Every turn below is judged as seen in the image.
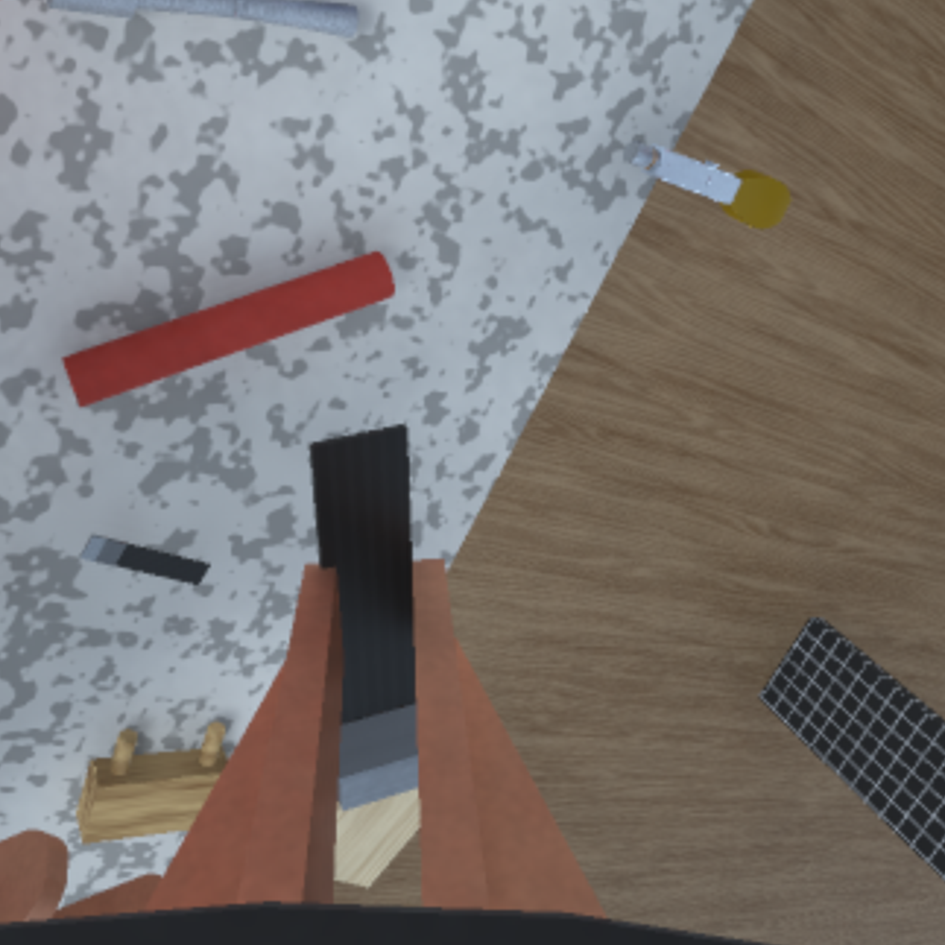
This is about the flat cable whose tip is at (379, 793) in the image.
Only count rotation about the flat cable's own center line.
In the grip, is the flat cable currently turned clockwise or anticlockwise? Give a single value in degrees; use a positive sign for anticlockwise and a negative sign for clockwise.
+19
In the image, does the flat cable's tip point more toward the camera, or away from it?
Away
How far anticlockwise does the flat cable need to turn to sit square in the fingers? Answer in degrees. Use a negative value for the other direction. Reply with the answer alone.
-19
